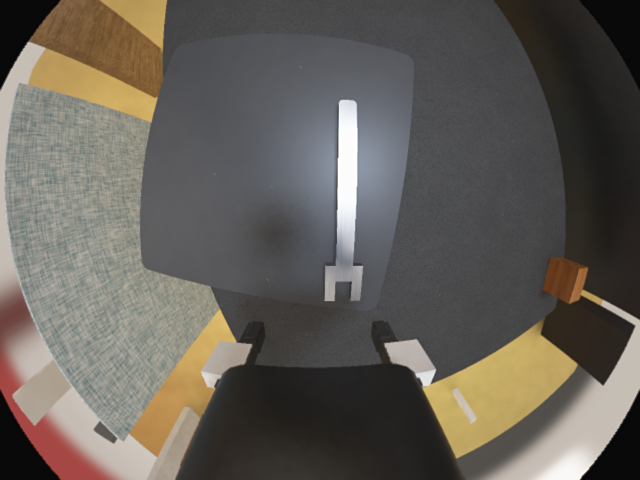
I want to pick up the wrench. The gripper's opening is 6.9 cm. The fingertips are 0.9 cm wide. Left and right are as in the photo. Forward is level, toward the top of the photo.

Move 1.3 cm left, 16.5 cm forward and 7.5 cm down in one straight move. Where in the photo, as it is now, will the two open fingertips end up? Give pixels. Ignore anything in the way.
(265, 108) and (342, 107)

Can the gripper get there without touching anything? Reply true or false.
false
